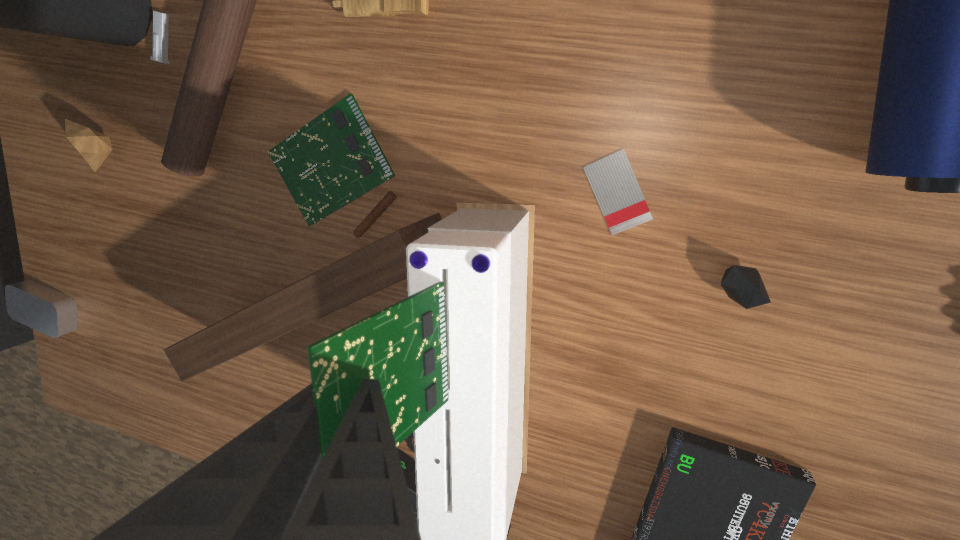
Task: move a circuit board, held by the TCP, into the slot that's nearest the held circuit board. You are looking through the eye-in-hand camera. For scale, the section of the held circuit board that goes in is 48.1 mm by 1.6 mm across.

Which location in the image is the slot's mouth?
(445, 331)
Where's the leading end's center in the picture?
(444, 342)
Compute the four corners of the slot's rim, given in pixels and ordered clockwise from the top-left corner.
(441, 269), (446, 269), (448, 389), (443, 388)
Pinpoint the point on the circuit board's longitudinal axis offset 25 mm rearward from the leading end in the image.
(405, 369)
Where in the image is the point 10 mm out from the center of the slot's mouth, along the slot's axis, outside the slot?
(437, 342)
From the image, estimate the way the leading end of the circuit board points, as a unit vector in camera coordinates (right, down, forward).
[0.46, -0.24, 0.85]
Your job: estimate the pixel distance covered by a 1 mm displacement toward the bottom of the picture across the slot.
2.5
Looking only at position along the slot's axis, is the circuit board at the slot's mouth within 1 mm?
yes
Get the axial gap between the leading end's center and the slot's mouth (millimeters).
1
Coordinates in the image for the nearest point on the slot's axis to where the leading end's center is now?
(444, 331)
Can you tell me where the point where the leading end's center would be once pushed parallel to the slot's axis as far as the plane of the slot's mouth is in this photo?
(445, 341)
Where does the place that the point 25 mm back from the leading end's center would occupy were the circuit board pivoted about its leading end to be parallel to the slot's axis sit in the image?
(422, 373)
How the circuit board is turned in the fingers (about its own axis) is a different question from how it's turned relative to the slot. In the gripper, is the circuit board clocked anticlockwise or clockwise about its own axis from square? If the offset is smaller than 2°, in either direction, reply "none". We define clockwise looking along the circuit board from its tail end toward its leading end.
none
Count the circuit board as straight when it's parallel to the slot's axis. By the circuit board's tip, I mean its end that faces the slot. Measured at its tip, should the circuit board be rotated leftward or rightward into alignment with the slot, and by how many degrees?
Leftward, 14.6°
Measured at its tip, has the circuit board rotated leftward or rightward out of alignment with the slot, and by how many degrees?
Rightward, 14.6°
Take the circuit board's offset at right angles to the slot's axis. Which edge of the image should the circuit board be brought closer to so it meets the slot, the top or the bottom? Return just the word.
top
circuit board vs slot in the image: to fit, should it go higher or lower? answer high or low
high
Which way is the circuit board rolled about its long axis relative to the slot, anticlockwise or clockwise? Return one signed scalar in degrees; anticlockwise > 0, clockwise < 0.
1.3
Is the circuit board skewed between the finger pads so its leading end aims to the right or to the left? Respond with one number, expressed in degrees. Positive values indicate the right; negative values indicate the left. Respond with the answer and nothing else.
27.6
